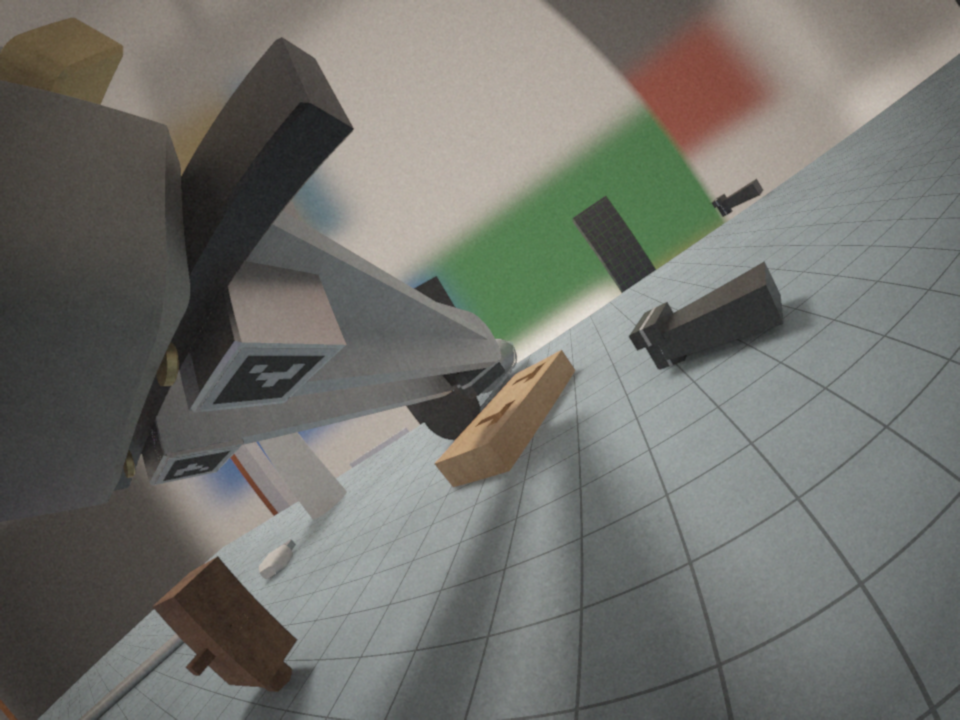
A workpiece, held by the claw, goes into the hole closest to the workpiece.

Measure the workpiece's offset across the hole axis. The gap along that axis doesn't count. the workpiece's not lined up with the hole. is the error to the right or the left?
to the right
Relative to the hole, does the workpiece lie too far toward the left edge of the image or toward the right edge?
It lies too far toward the right edge.
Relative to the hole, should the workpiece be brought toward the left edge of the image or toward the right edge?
It should be brought toward the left edge.
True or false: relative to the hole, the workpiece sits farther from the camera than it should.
False
